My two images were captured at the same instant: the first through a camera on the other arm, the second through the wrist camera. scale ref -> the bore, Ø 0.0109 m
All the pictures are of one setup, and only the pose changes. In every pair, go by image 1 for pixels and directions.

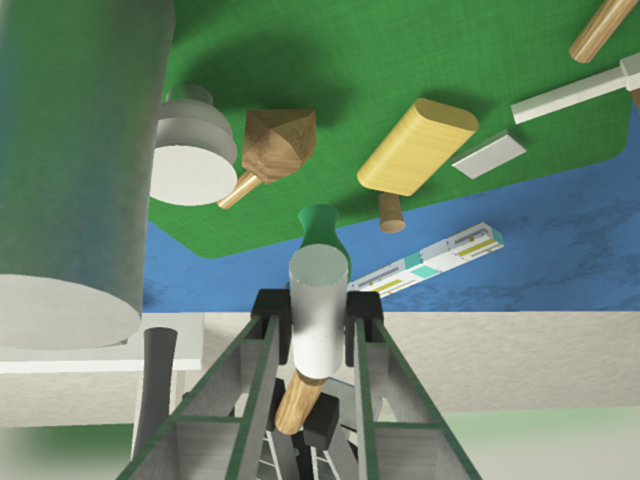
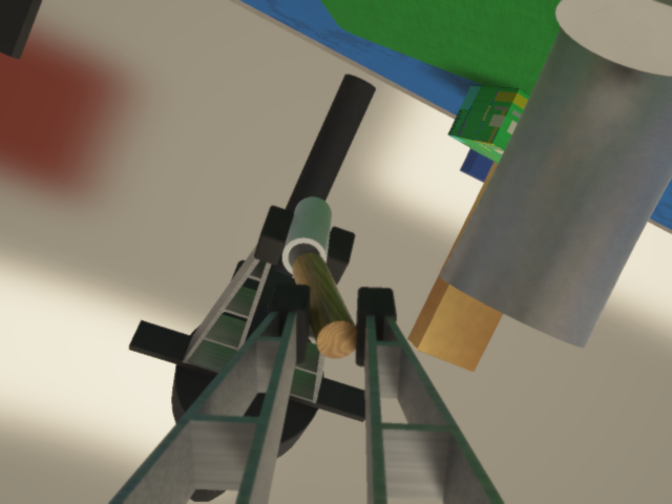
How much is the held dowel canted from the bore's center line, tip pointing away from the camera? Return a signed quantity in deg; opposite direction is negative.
-6.6
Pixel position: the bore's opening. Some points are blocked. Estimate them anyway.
[318, 357]
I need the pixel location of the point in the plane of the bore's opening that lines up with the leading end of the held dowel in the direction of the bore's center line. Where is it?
[312, 348]
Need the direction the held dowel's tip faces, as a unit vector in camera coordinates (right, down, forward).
[0.22, -0.62, -0.76]

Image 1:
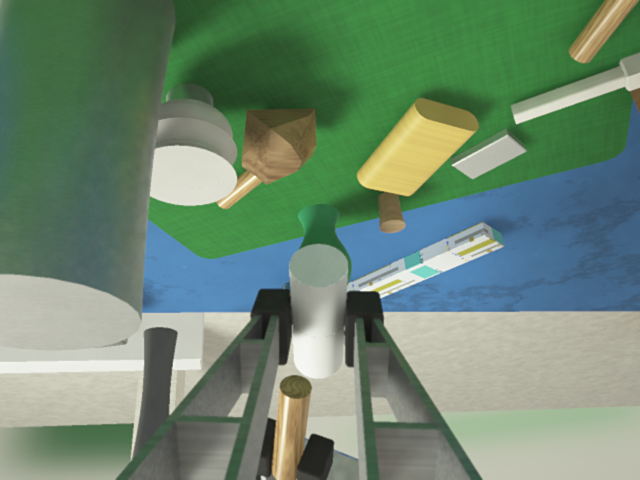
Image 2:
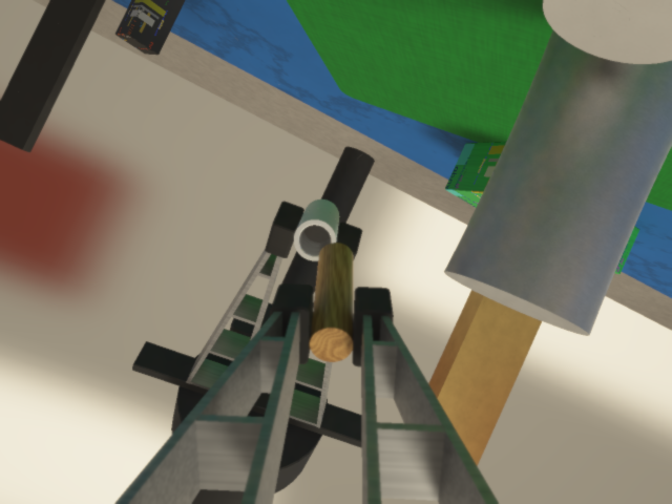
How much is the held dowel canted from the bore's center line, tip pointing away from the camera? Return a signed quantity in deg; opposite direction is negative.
13.4
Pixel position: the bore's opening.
[318, 357]
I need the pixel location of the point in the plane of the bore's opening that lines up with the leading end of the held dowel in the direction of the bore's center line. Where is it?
[293, 348]
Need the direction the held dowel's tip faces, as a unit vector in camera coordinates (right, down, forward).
[0.10, -0.86, -0.51]

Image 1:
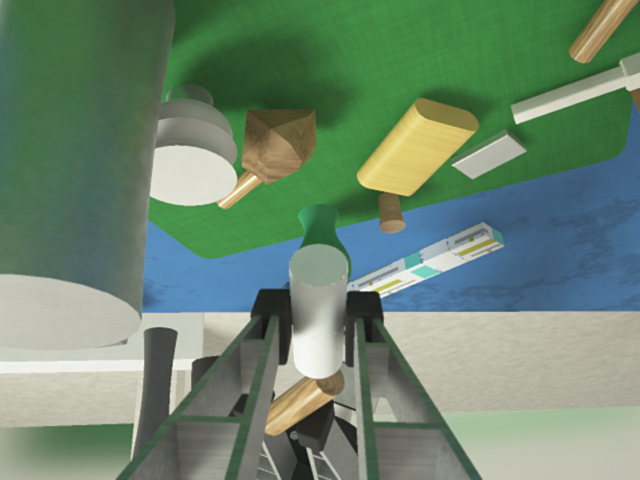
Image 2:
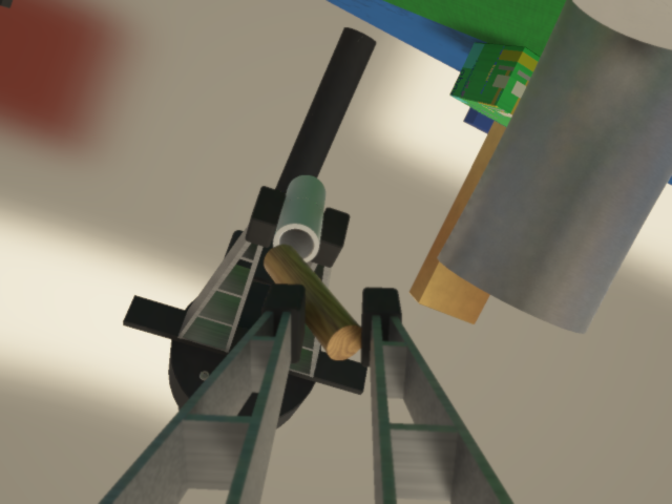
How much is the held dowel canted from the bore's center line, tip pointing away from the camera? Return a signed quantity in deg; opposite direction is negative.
-8.1
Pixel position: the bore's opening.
[318, 357]
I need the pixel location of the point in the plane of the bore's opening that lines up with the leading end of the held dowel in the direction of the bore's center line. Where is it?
[330, 360]
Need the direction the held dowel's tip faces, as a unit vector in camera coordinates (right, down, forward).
[0.48, -0.53, -0.70]

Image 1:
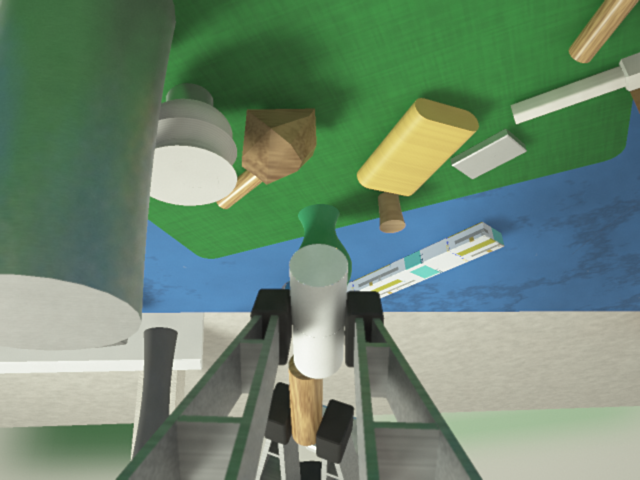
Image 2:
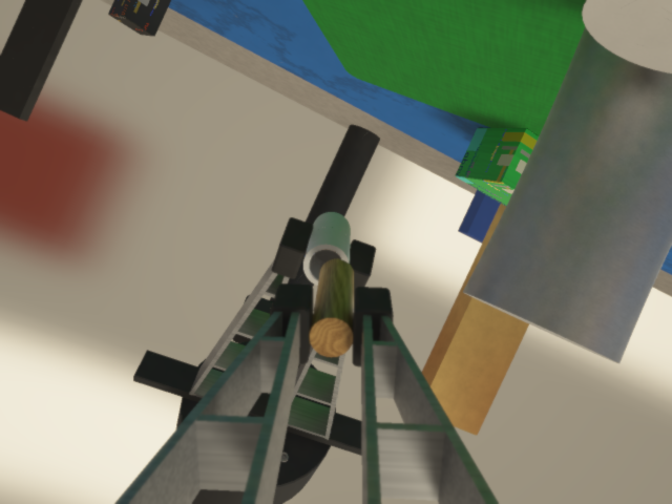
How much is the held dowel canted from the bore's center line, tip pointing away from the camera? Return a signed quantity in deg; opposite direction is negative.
0.3
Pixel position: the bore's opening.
[318, 357]
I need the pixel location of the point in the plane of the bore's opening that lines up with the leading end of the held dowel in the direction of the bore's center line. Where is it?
[305, 356]
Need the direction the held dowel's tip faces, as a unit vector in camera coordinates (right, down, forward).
[0.01, -0.72, -0.69]

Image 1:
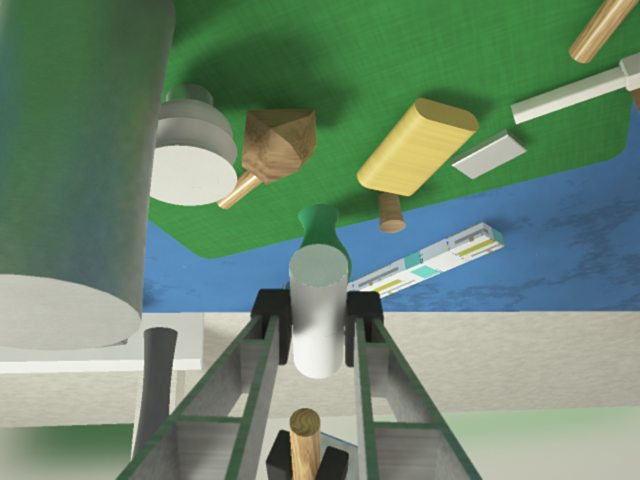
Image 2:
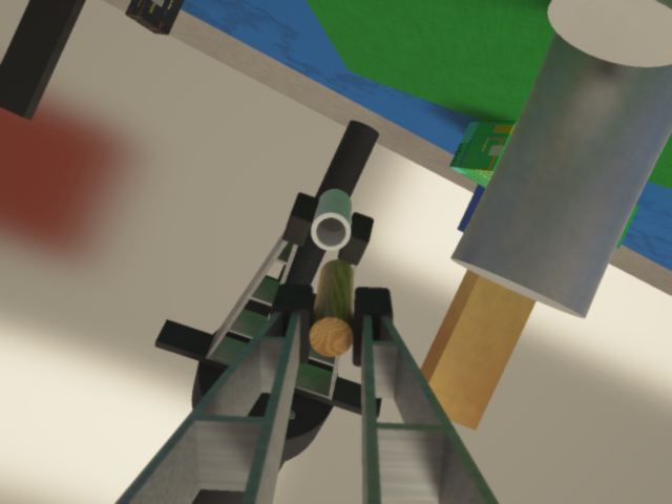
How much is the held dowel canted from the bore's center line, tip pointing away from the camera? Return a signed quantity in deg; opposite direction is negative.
0.0
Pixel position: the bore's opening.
[318, 357]
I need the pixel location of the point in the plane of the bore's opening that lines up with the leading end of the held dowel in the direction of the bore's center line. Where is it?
[303, 362]
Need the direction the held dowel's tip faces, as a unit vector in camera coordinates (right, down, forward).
[0.00, -0.71, -0.70]
